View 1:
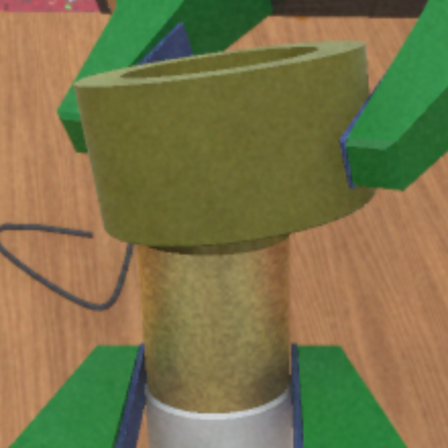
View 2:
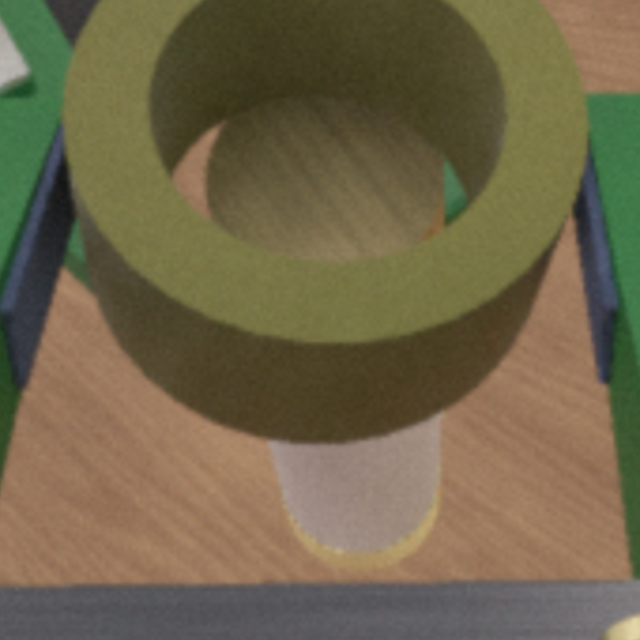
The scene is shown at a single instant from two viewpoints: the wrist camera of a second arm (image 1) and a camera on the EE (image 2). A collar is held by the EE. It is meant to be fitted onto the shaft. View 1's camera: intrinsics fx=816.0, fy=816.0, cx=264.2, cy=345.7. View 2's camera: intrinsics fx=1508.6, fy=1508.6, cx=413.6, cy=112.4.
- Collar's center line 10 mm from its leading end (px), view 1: (229, 131)
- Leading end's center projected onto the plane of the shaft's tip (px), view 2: (319, 239)
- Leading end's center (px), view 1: (239, 205)
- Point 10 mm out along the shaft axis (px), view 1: (210, 156)
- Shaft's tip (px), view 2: (325, 174)
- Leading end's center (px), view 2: (317, 227)
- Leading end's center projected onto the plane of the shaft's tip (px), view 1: (240, 221)
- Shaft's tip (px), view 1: (213, 232)
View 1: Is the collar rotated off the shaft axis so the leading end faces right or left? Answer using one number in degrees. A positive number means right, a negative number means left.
7
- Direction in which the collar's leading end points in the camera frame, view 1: [0.13, 0.91, 0.40]
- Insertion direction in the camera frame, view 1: [0.01, 0.91, 0.41]
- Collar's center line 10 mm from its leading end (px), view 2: (323, 164)
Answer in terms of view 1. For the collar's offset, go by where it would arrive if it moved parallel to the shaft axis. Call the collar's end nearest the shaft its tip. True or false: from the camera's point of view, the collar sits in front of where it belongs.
False
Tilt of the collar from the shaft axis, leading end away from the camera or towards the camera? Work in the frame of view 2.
Towards
